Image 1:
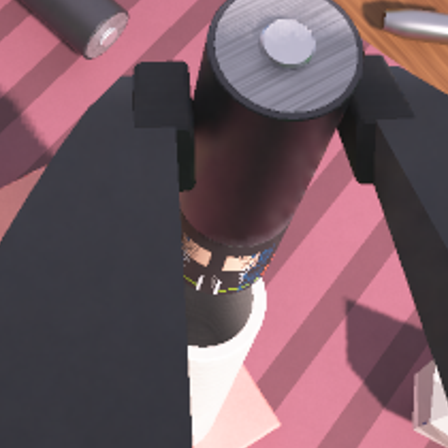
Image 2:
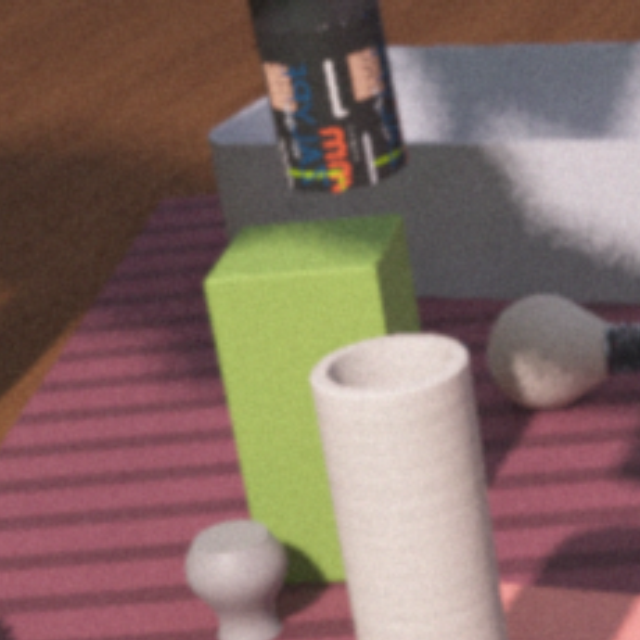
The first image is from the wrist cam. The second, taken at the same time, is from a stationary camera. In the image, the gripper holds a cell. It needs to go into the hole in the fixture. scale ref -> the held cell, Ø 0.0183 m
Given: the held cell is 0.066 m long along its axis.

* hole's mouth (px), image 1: [201, 295]
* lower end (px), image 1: [218, 240]
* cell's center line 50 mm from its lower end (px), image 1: [265, 105]
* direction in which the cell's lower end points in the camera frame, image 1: [-0.10, 0.51, 0.86]
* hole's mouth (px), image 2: [388, 363]
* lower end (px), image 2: [347, 172]
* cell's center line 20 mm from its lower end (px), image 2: [320, 37]
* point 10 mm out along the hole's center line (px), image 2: [378, 302]
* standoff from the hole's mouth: 30.5 mm
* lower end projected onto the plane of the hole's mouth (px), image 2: [379, 365]
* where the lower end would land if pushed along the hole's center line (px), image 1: [198, 302]

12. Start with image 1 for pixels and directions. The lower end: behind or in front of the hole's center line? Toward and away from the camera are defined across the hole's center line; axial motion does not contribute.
in front

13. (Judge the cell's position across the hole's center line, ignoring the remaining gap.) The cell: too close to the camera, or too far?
Too close

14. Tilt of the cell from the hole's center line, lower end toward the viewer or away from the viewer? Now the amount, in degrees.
away, 2°

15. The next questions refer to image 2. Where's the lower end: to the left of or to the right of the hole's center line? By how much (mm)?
left, 1.5 mm

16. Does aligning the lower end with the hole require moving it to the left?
no
